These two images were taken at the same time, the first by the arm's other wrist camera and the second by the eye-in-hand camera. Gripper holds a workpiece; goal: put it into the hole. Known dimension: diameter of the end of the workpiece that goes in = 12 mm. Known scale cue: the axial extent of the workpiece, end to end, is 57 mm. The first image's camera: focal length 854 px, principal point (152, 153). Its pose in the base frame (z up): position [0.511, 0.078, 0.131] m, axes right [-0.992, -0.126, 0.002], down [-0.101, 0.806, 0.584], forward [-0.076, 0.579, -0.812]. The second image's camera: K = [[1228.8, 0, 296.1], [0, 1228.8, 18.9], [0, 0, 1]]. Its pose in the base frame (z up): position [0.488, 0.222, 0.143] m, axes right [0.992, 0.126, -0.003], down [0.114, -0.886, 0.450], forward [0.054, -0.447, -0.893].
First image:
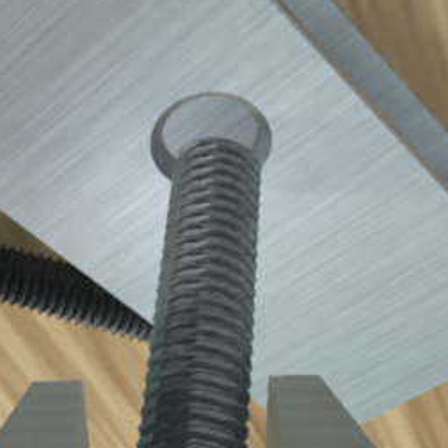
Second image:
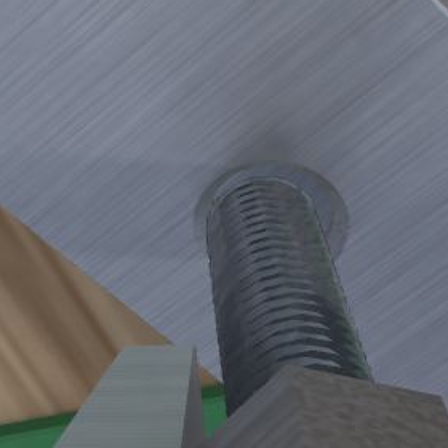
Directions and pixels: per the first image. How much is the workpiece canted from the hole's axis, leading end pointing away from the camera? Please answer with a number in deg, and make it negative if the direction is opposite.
-12

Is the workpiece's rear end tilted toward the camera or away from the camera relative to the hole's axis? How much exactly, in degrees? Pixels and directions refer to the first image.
Away, 12°

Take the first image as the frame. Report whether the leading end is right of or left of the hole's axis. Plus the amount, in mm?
Right, 0.6 mm

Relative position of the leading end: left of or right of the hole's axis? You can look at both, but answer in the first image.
Right

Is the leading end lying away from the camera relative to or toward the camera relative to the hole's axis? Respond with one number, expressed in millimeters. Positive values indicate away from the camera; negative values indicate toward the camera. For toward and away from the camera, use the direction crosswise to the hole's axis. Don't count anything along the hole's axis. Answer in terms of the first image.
1.8

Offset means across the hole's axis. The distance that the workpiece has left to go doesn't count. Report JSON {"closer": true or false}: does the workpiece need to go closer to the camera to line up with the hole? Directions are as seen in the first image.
{"closer": true}

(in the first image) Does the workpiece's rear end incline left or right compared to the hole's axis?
Left

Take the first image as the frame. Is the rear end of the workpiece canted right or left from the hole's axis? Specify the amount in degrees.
Left, 8°

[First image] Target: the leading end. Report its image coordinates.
(217, 165)

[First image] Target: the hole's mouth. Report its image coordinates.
(210, 144)

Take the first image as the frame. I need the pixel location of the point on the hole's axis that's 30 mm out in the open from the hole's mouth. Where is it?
(226, 304)

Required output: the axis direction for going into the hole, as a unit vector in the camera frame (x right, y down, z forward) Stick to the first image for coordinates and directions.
[0.00, -0.58, 0.81]

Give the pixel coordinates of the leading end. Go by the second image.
(262, 226)

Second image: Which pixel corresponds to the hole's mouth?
(271, 225)

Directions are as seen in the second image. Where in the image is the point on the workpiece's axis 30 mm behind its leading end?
(295, 376)

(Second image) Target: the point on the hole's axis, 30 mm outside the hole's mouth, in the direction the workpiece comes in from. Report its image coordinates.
(263, 439)

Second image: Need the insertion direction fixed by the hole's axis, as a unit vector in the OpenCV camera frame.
[0.00, -0.45, 0.89]

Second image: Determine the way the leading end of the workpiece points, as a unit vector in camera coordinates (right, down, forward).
[-0.12, -0.24, 0.96]

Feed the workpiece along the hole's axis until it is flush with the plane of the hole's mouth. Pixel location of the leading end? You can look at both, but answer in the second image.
(262, 212)

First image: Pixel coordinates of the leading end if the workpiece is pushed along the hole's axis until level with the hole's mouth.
(216, 154)

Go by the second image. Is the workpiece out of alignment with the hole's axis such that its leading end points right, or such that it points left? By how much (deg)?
Left, 6°

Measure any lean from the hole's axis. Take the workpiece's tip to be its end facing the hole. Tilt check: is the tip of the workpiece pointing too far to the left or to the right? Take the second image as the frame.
left

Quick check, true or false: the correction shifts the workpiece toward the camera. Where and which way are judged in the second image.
False
